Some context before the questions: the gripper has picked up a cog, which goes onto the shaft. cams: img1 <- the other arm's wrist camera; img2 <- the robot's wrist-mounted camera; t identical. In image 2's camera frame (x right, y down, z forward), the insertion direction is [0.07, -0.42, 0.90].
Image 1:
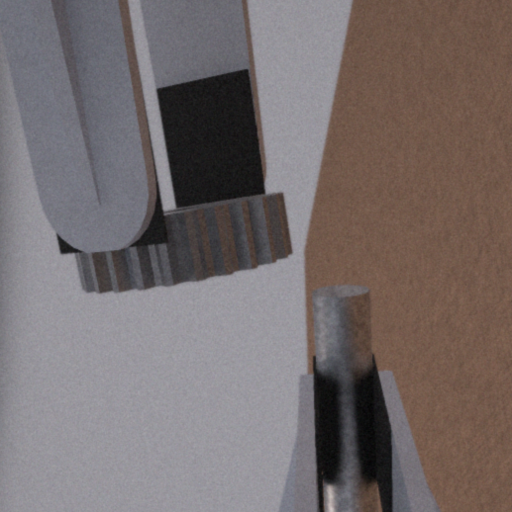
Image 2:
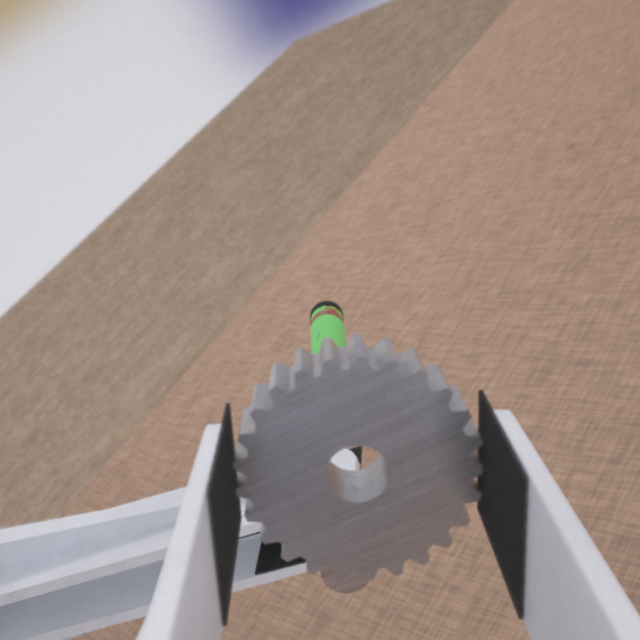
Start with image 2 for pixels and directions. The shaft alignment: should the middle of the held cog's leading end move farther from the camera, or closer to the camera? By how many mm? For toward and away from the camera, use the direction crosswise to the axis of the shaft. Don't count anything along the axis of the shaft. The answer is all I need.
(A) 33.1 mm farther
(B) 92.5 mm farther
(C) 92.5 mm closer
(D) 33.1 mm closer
A
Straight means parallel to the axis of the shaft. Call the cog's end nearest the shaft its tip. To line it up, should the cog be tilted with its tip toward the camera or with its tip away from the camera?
Tilt it 6° with its tip toward the camera.
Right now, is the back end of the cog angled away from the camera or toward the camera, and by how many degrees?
Toward the camera, 6 degrees
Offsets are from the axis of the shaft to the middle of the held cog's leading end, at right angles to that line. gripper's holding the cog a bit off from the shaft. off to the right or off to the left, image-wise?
to the right
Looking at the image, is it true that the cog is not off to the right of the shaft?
No
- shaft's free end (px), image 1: [340, 290]
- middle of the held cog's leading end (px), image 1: [188, 269]
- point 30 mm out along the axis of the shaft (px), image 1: [332, 122]
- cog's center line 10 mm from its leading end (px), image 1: [179, 221]
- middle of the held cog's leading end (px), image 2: [353, 444]
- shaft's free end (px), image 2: [345, 573]
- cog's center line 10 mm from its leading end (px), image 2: [356, 468]
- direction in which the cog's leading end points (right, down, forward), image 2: [0.07, -0.33, 0.94]
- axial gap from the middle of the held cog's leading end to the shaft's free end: 3.4 mm
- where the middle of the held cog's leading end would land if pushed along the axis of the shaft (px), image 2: [352, 435]
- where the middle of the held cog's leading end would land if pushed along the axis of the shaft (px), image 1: [190, 285]
